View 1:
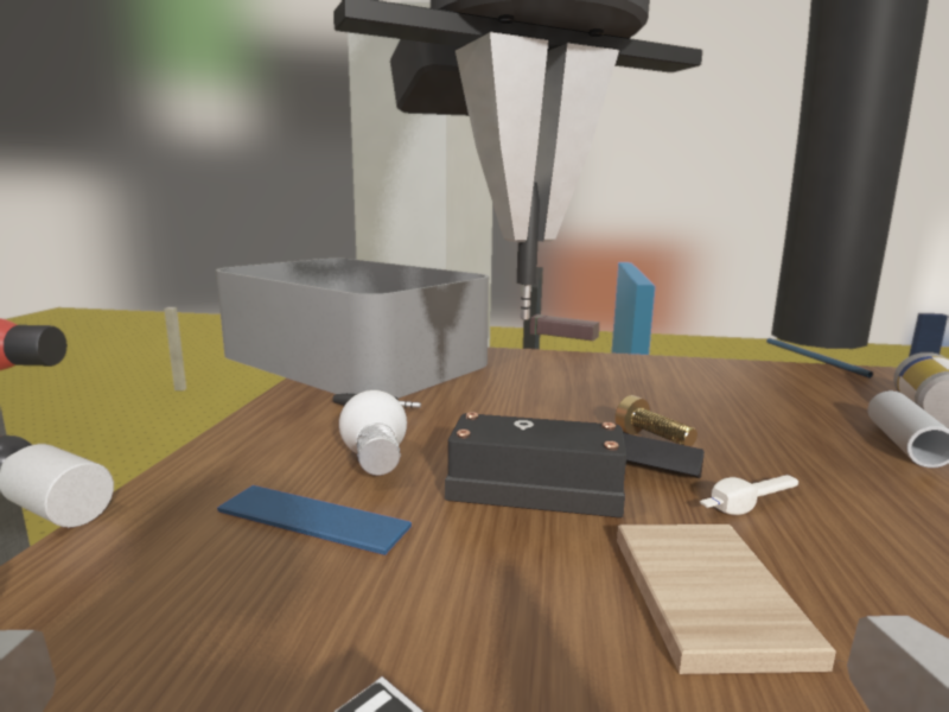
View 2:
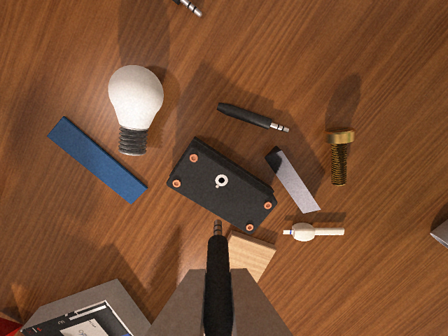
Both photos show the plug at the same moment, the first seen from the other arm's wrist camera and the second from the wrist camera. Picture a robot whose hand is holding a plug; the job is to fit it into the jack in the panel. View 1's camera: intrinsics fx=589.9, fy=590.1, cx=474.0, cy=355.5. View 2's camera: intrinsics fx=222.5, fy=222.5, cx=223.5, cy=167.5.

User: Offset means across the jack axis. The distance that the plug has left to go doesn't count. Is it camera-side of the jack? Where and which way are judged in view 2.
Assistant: No.
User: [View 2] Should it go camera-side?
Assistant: Yes.
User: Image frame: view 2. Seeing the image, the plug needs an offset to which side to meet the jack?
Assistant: The right
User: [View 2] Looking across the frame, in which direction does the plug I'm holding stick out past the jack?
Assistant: To the left.
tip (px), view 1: (524, 319)
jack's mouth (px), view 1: (523, 424)
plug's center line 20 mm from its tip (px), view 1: (526, 267)
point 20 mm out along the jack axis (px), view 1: (525, 377)
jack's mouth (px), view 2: (221, 180)
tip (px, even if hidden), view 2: (217, 222)
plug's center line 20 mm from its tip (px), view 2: (218, 254)
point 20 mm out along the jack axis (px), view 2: (222, 194)
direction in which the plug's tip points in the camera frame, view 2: [-0.03, -0.33, 0.95]
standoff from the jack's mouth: 44.2 mm
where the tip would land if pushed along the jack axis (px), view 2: (217, 183)
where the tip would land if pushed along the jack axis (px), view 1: (520, 426)
